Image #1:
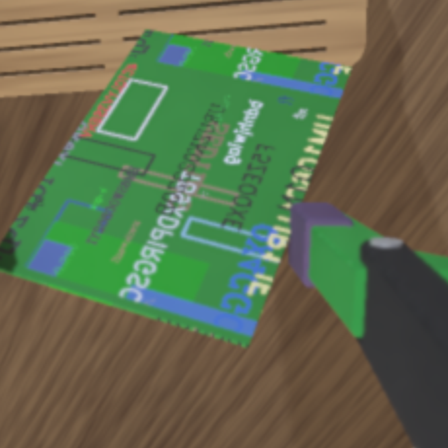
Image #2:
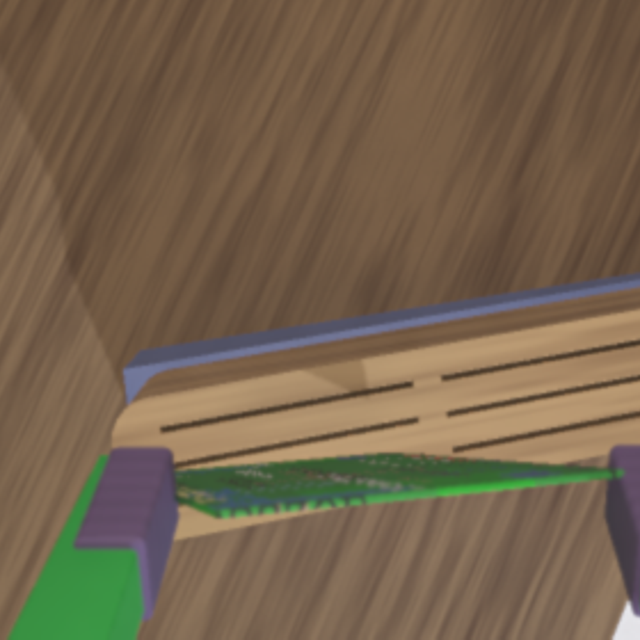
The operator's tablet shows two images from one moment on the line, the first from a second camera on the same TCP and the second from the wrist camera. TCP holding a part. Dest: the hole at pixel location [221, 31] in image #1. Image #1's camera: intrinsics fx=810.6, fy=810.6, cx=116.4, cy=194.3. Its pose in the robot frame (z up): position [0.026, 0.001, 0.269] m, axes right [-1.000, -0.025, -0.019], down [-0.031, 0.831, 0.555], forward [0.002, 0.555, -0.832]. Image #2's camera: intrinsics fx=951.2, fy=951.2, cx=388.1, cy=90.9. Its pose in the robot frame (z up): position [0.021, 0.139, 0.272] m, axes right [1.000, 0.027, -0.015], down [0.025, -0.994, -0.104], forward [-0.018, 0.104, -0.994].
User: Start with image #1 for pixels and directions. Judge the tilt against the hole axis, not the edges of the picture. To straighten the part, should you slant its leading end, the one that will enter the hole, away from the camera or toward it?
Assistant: away
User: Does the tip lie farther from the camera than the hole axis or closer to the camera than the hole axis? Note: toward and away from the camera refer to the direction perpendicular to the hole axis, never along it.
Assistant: Closer
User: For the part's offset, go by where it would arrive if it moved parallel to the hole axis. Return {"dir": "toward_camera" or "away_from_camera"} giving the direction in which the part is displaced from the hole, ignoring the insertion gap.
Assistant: {"dir": "toward_camera"}
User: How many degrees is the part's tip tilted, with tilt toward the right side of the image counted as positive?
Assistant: 15°
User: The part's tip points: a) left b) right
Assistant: b
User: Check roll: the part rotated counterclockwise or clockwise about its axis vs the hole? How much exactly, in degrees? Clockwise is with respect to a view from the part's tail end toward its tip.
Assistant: Clockwise, 8°
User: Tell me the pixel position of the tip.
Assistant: (244, 48)
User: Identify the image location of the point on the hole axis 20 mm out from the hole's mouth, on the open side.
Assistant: (217, 63)
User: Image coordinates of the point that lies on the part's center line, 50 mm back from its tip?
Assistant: (176, 178)
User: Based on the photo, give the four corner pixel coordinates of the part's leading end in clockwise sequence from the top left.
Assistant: (151, 29), (346, 65), (345, 68), (151, 32)
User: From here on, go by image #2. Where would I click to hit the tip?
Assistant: (263, 465)
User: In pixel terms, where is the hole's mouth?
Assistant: (294, 443)
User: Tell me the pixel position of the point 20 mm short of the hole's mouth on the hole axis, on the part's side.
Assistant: (296, 468)
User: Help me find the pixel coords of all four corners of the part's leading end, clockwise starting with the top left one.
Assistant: (131, 473), (382, 452), (383, 457), (131, 478)
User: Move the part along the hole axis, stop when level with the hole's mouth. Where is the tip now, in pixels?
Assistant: (264, 449)
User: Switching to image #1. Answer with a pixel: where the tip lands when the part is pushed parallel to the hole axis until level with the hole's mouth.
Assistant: (245, 28)
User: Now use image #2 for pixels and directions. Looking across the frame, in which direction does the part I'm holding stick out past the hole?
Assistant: To the left.
